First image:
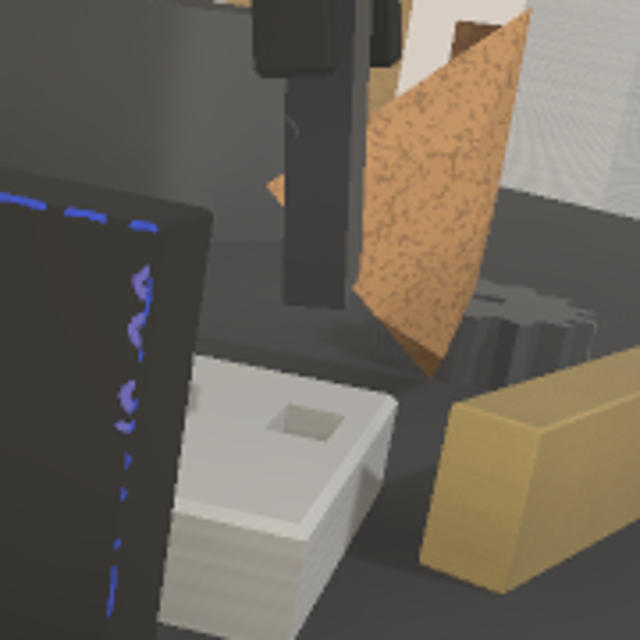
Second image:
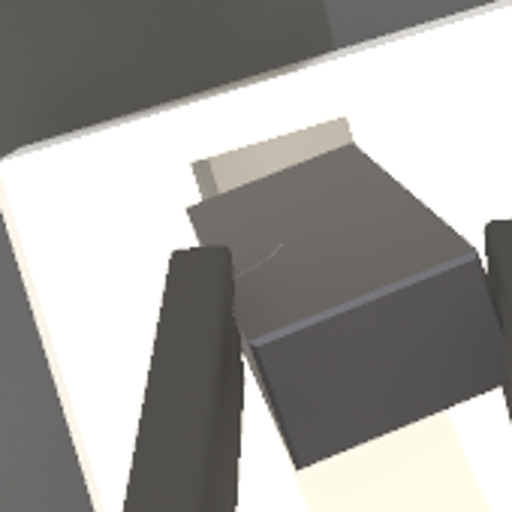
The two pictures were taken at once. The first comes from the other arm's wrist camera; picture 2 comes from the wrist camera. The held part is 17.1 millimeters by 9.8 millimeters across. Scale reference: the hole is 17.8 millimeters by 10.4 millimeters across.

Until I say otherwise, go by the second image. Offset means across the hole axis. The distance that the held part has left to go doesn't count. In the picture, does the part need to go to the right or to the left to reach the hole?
It needs to go to the left.
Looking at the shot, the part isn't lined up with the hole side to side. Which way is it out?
Right
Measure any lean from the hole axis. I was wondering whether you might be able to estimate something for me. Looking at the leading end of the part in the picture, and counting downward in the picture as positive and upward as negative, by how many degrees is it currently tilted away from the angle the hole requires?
-2°
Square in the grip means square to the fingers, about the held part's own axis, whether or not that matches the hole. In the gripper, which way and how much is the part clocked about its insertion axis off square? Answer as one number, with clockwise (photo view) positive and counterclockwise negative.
-15°
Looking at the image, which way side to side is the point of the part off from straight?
Left
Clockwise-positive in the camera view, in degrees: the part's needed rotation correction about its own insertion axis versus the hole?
3°
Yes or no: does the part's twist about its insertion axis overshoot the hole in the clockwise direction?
No
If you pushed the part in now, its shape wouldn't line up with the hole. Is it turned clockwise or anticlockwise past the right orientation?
It's turned anticlockwise past it.
